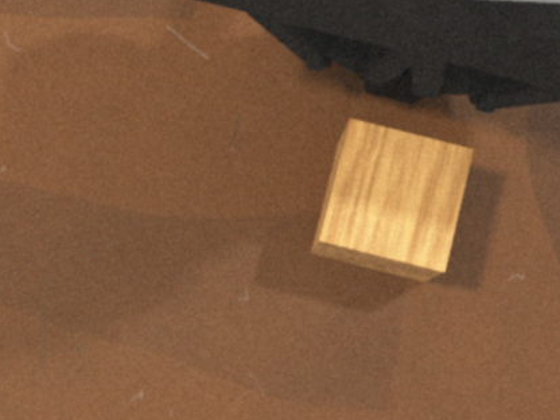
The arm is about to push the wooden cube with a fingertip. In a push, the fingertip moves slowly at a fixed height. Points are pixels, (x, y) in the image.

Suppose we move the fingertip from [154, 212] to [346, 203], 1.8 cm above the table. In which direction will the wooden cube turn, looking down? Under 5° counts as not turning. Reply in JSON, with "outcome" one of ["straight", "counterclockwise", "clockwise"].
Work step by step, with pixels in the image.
In the image, it goes mostly right.
The center of mass is at [388, 203].
The push's line passes through the center of mass.
Pushing right, through the center of mass, slides it with almost no turn.
Answer: {"outcome": "straight"}
